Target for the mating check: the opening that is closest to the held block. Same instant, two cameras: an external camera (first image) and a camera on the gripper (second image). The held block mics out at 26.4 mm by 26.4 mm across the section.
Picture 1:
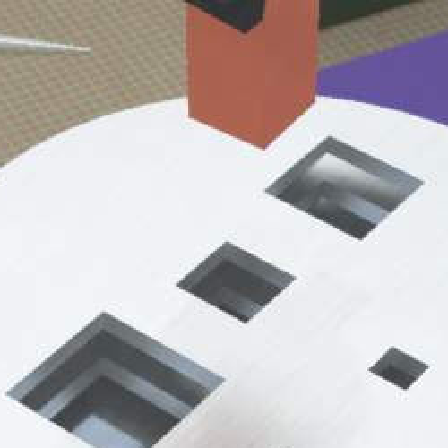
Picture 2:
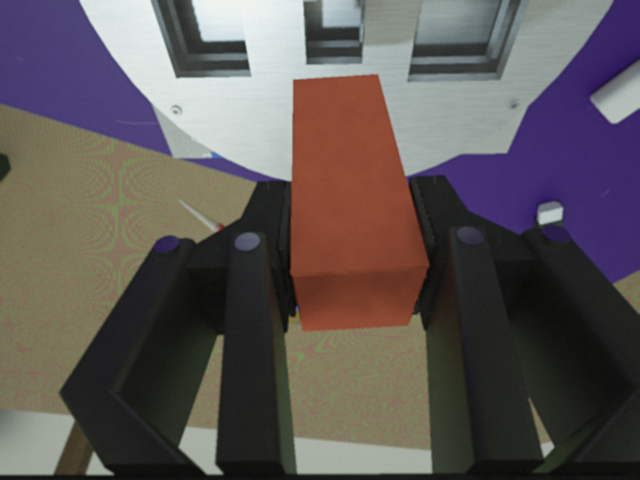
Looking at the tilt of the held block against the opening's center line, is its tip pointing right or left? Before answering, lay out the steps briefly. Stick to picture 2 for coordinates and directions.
Tip at (335, 113)
50 mm back along its center line: (348, 228)
If it were straight, that would be at (340, 223)
The difference has a component of 8.4 px right
At about 3.98 px/mm, that's 8.4 / 3.98 = 2.1 mm
Its rear end leans asin(2.1 / 50) = 2° that way, so its tip points left
Answer: Left
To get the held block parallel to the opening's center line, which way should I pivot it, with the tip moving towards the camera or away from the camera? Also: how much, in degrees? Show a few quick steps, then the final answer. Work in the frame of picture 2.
If it were straight, the held block would be seen about 31° from end-on
It's seen about 34° from end-on
Its rear end leans 34 - 31 = 3° away from the camera, so its tip points towards the camera
Answer: Away, 3°
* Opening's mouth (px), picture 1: (236, 281)
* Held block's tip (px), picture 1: (251, 111)
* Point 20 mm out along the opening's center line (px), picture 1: (239, 232)
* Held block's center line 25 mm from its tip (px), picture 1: (252, 41)
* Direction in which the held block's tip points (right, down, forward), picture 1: [0.04, 0.74, 0.67]
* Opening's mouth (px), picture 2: (334, 34)
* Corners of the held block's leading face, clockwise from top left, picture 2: (294, 79), (376, 74), (370, 142), (301, 146)
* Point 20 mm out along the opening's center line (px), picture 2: (335, 53)
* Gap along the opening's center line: 65.7 mm
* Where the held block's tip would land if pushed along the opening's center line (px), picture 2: (332, 33)
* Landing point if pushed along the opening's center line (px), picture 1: (238, 280)
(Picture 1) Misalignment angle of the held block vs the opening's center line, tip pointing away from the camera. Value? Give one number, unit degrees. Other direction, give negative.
1
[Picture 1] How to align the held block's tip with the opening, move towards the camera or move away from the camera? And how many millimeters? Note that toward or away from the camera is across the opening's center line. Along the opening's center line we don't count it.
Towards, 0.6 mm
